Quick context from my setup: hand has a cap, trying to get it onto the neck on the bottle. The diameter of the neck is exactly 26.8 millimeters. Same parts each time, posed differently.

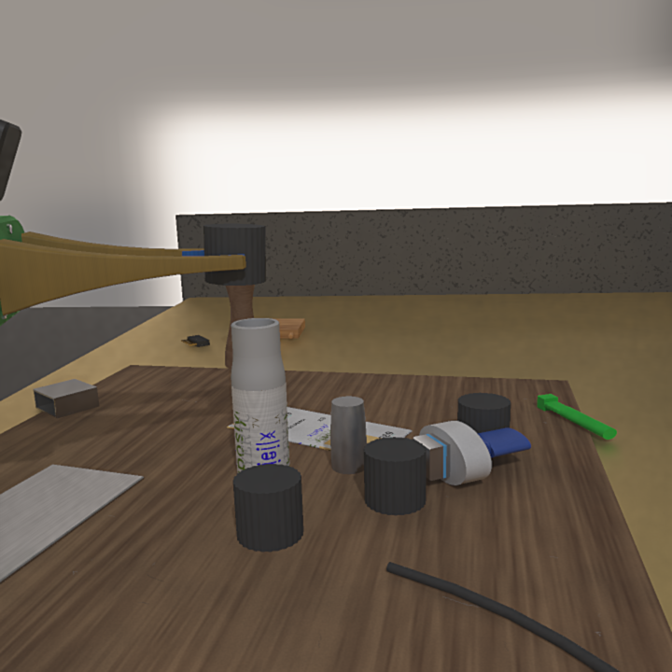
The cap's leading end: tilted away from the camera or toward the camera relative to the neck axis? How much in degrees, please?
Away, 1°
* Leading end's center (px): (235, 280)

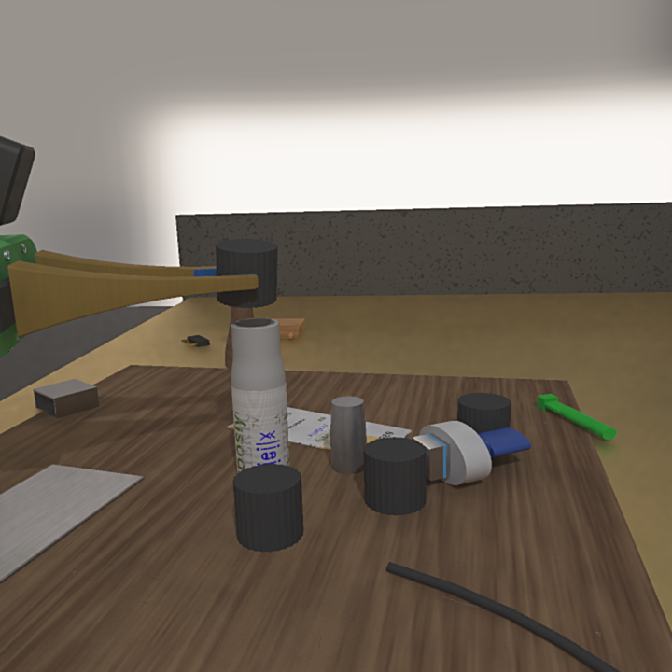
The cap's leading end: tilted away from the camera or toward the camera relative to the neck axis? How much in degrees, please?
Away, 8°
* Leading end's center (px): (246, 298)

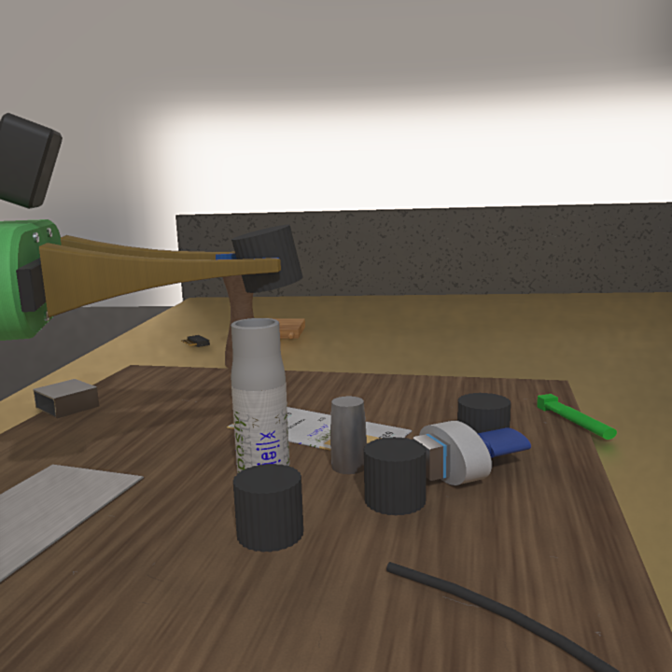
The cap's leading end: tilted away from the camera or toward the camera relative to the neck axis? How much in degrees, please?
Away, 1°
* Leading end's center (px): (274, 284)

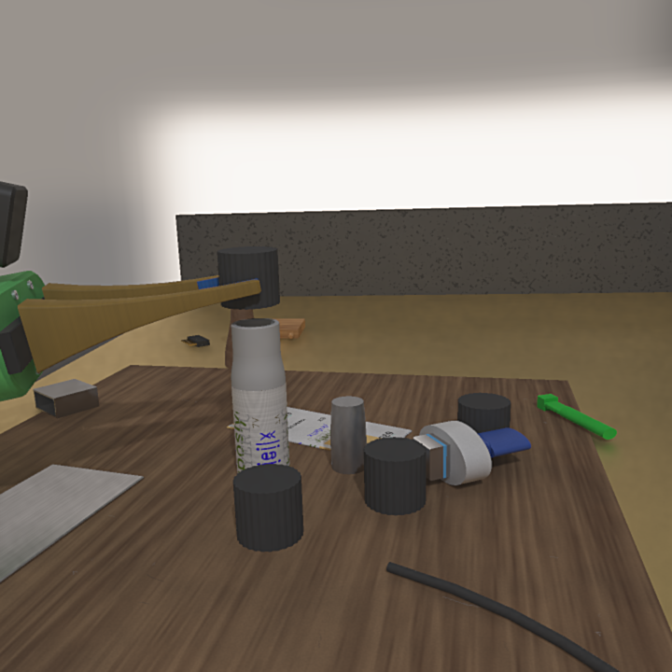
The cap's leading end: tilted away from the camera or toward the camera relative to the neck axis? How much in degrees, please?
Away, 1°
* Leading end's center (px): (250, 303)

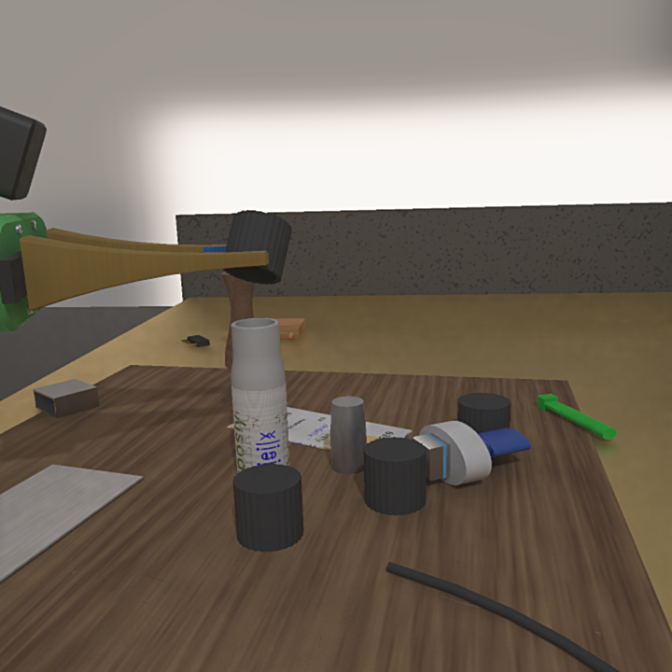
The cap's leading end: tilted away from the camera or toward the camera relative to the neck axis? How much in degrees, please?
Toward, 26°
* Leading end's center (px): (251, 273)
